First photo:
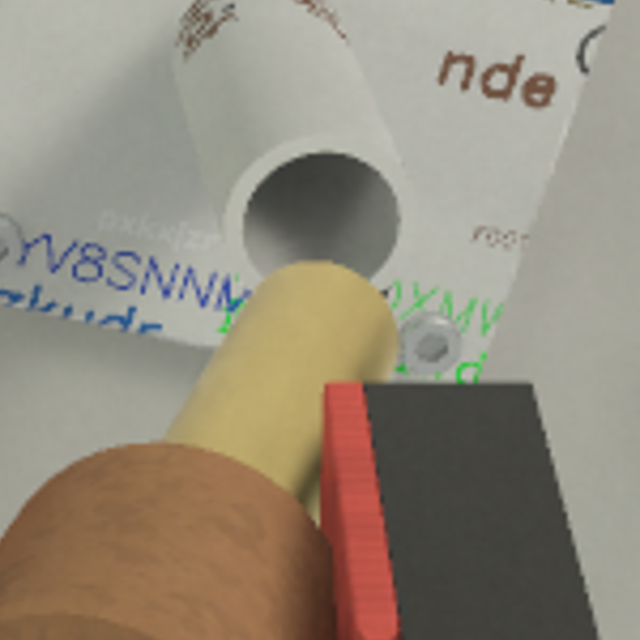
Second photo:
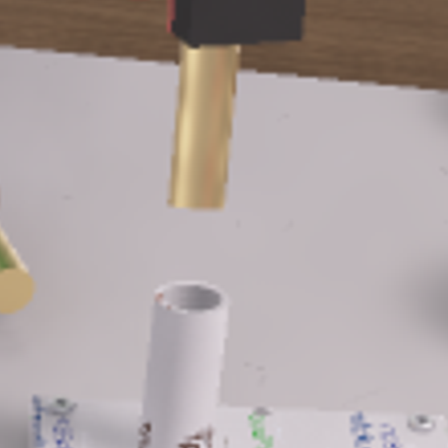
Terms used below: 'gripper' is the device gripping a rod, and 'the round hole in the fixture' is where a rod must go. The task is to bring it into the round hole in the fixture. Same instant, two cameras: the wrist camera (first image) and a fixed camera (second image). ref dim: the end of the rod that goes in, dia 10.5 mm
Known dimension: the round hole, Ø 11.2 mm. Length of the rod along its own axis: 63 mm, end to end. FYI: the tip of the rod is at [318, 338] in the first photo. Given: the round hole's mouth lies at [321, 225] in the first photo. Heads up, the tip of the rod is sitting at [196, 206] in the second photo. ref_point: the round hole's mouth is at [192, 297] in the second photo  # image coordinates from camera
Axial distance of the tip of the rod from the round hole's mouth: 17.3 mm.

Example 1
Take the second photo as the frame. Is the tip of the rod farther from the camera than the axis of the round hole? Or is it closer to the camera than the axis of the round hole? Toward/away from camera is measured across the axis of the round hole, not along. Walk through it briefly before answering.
The second photo: leading end at [196, 206], round hole at [192, 297]
The first photo: leading end at [318, 338], round hole at [321, 225]
Let g be the gap along the axis, d the offset away from the second photo's camera, and s the offset to the right in the second photo
s ≈ -1.2 mm
In the second photo it looks 16.7 mm out along the axis: 0.9 g + 0.44 d = 16.7
In the first photo it looks 6.8 mm out along the axis: 0.43 g - 0.61 d - 0.66 s = 6.8
Solving: g = 17.4 mm, d = 2.4 mm
=> farther
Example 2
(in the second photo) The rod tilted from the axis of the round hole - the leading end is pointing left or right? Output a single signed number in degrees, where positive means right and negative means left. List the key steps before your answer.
Leading end at [196, 206]
20 mm back along its center line: [206, 97]
If it were straight, that would be at [207, 105]
The difference has a component of 2.8 px left
At about 5.52 px/mm, that's 2.8 / 5.52 = 0.5 mm
Its back end leans asin(0.5 / 20) = 1° that way, so its leading end points right
=> +1
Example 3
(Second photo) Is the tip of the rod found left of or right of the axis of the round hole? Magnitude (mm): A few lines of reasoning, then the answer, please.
Leading end at [196, 206], round hole at [192, 297]
Gap along the axis ≈ 17.3 mm
Pushed straight in, it lands at [186, 291]
Its miss has a component of 6.7 px left
Scale that way ≈ 5.38 px/mm
Offset = 6.7 / 5.38 = 1.2 mm
=> 1.2 mm left
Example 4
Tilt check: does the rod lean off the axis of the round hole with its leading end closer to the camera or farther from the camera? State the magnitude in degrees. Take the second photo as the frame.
20° closer
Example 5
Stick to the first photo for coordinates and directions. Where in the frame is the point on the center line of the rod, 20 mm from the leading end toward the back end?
[258, 450]
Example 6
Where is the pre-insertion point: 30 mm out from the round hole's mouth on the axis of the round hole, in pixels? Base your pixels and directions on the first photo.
[394, 426]
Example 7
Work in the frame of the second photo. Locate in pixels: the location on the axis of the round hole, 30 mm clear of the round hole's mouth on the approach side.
[209, 149]
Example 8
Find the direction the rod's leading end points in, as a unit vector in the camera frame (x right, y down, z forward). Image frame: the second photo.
[-0.06, 0.97, 0.24]
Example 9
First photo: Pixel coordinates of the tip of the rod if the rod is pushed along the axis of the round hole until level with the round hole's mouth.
[281, 229]
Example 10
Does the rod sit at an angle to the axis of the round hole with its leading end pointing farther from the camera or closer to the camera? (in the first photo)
farther
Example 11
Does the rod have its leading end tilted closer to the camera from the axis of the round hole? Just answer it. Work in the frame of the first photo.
no
